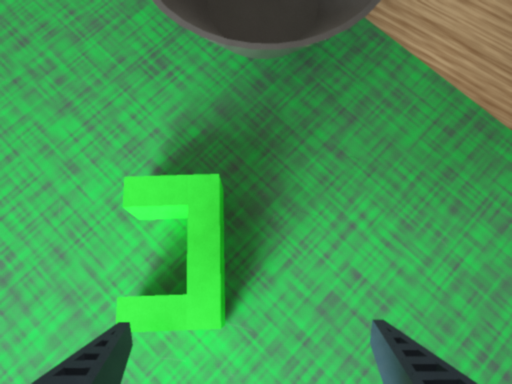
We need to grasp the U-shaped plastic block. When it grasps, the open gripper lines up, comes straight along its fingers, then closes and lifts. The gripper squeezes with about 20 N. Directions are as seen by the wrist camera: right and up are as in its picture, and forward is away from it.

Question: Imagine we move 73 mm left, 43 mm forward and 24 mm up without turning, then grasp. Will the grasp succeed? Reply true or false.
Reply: false

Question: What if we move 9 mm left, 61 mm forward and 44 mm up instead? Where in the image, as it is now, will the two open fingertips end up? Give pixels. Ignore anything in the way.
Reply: [150, 212] and [322, 211]

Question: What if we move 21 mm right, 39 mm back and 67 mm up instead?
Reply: [160, 151] and [481, 150]
